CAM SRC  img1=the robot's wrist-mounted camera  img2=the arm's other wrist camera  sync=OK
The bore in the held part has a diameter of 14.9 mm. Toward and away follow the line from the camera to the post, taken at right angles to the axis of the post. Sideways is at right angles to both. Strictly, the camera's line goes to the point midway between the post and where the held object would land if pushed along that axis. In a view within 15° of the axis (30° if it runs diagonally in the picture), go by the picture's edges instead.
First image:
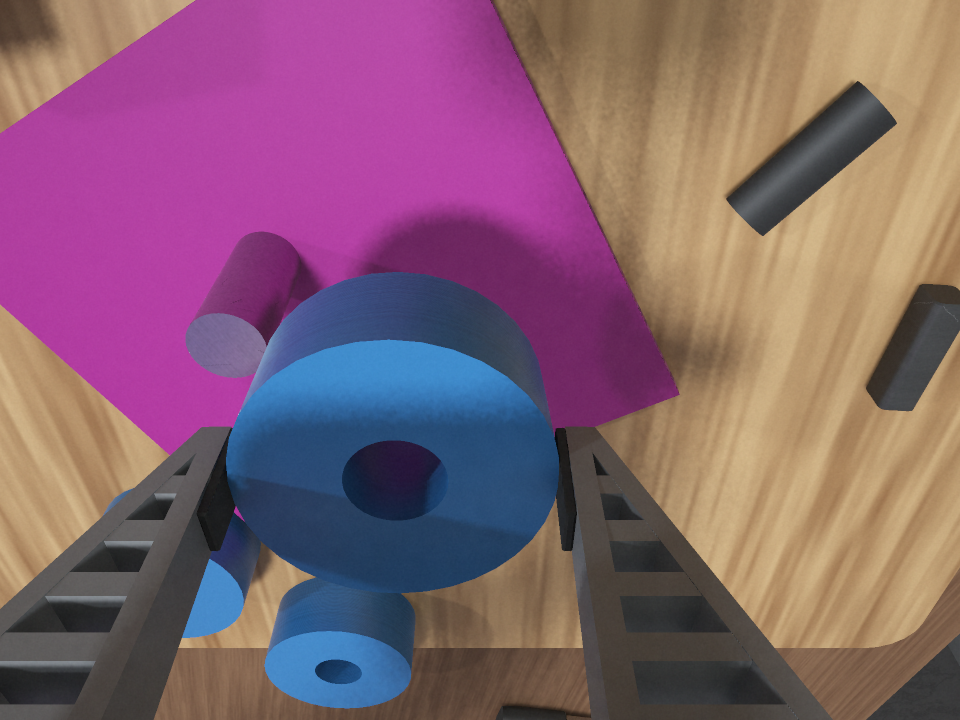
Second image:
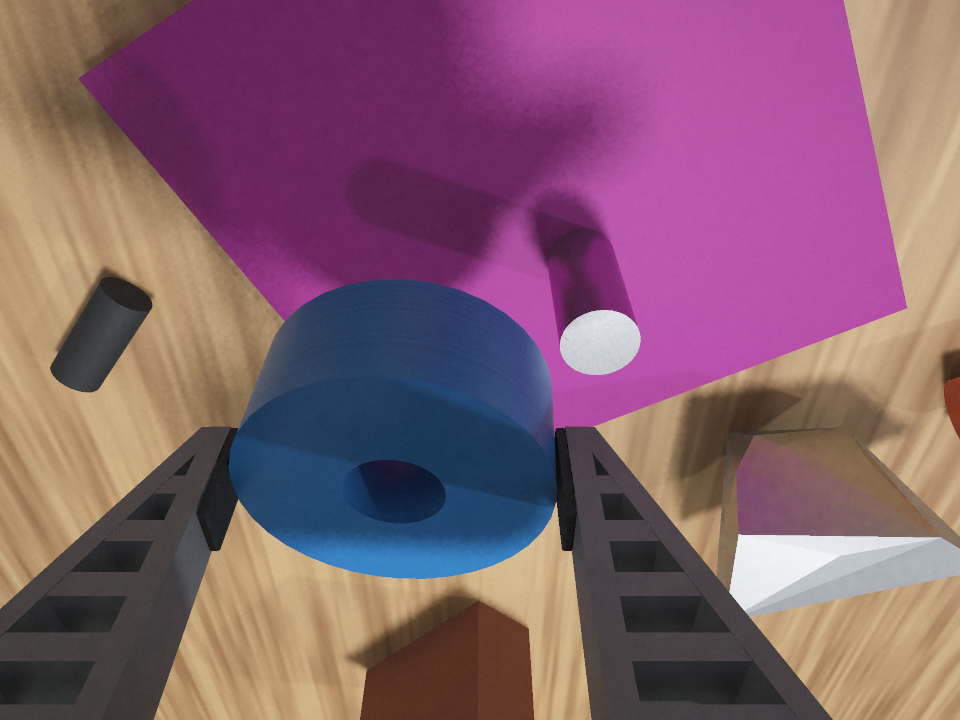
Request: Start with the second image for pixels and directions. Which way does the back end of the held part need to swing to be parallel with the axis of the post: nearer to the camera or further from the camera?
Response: nearer
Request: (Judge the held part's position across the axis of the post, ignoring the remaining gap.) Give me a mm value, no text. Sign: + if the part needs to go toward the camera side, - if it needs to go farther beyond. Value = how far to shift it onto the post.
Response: -3
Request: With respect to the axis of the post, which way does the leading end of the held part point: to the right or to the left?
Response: right
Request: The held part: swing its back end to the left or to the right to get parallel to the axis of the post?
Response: right
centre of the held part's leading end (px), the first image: (403, 399)
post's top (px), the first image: (226, 346)
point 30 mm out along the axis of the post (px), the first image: (168, 467)
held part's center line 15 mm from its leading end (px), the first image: (397, 458)
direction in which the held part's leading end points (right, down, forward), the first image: [-0.04, -0.53, 0.85]
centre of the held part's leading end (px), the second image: (409, 393)
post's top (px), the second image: (600, 343)
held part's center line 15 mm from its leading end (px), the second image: (398, 465)
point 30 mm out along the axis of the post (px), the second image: (627, 464)
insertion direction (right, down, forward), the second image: [0.00, -0.60, 0.80]
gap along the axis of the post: 14 mm
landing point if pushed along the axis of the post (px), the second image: (416, 341)
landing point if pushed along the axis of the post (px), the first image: (409, 348)
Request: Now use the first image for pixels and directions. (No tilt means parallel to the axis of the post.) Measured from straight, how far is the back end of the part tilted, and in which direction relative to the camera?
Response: 6°, toward the camera
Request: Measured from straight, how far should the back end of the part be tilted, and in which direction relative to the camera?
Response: 6°, away from the camera
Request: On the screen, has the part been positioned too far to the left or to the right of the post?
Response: It has been positioned too far to the right.
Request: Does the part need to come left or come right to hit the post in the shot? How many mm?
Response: Left, 31 mm
